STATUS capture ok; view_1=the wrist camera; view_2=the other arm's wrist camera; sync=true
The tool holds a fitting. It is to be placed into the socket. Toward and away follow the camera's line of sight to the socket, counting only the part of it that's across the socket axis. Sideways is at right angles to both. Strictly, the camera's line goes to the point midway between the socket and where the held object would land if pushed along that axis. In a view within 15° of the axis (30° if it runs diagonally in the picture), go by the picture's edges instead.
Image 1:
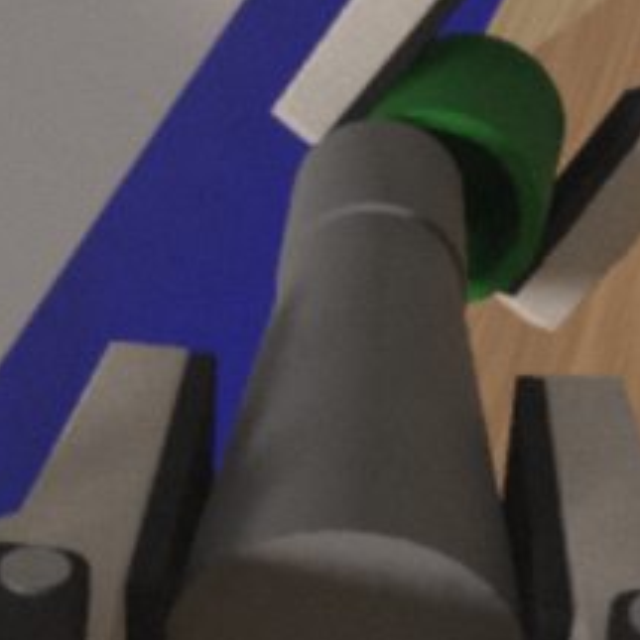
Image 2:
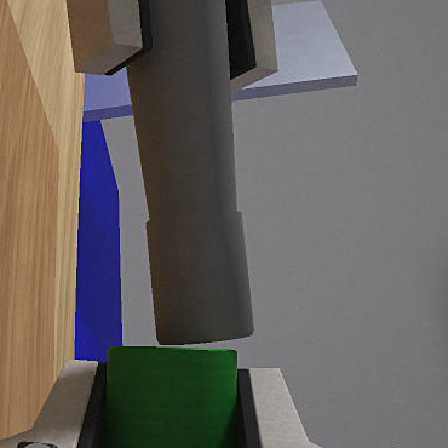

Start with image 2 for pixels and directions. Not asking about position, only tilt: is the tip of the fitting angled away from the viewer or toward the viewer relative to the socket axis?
Away

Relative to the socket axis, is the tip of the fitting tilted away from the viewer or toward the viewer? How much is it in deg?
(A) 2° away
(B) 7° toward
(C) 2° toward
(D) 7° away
D
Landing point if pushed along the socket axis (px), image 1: [382, 187]
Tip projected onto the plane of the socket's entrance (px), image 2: [205, 350]
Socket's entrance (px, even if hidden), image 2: [172, 349]

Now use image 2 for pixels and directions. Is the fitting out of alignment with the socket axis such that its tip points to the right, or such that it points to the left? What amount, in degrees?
Right, 7°
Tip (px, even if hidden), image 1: [378, 194]
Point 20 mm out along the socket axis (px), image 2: [175, 251]
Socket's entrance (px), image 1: [435, 212]

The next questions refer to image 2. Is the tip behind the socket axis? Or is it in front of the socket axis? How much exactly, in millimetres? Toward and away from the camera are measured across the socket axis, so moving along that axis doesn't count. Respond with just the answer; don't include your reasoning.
Behind, 1.9 mm

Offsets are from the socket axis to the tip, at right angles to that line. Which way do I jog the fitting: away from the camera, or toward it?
toward
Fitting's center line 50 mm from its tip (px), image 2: [181, 100]
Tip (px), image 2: [205, 339]
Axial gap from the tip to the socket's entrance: 2.3 mm
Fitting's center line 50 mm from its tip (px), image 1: [362, 416]

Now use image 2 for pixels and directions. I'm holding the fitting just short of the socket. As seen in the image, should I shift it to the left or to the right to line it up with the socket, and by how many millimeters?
To the left, 6.6 mm

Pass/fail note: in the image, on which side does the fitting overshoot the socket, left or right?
Right
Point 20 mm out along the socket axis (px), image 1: [404, 289]
